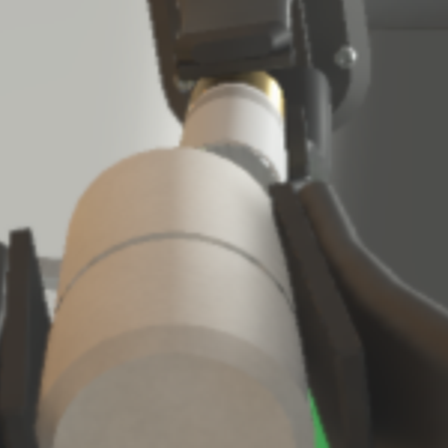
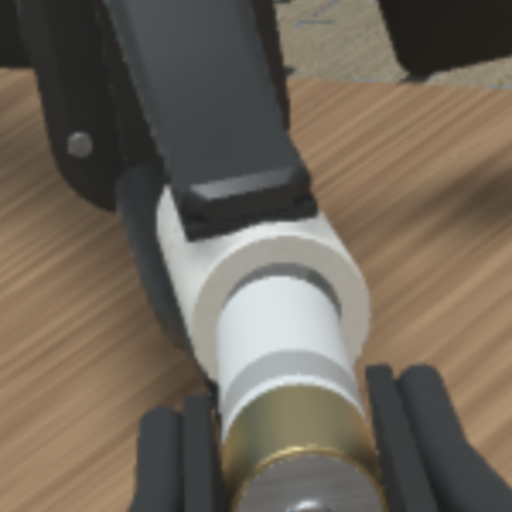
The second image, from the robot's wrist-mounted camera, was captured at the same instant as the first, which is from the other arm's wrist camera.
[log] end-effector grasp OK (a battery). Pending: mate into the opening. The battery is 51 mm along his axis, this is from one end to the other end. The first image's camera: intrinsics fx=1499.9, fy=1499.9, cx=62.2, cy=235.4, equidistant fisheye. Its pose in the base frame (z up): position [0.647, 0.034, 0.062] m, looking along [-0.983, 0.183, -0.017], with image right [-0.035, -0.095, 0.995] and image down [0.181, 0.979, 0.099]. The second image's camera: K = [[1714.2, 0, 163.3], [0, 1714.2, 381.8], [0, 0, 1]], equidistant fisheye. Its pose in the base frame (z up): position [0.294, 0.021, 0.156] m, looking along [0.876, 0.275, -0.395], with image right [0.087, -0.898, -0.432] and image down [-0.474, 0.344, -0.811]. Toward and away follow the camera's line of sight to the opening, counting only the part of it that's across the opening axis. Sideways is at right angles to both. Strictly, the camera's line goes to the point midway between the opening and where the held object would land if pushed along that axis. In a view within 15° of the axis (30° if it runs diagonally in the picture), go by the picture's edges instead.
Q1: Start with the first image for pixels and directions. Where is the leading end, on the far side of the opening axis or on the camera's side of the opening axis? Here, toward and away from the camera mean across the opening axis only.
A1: far side
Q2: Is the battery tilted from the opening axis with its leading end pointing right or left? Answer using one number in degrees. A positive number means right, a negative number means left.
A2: -3
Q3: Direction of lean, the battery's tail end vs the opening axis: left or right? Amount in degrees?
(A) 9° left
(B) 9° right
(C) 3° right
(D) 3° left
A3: C
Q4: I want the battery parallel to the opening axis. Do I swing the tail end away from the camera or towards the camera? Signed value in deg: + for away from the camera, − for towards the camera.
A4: -5
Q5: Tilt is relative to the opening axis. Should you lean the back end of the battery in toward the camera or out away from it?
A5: toward
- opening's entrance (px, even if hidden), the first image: (174, 247)
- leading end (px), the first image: (226, 197)
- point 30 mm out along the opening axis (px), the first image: (173, 155)
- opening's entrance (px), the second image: (281, 320)
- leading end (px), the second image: (278, 335)
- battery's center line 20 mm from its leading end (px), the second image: (289, 398)
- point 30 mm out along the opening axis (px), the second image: (325, 416)
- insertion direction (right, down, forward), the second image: [-0.10, -0.38, 0.92]
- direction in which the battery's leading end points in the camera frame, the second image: [0.01, -0.35, 0.94]
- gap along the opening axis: 19.2 mm
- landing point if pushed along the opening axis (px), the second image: (253, 280)
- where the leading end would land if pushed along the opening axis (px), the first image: (232, 261)
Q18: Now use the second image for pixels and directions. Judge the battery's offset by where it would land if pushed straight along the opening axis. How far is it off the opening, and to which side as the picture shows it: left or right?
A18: 1.0 mm to the left
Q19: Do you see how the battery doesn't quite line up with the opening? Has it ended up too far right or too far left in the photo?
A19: It's ended up too far left.
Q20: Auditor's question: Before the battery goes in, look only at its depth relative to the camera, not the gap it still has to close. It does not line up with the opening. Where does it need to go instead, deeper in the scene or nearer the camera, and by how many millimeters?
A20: Deeper in the scene, 6.5 mm
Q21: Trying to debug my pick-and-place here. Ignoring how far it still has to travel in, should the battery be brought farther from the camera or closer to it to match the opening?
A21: Farther
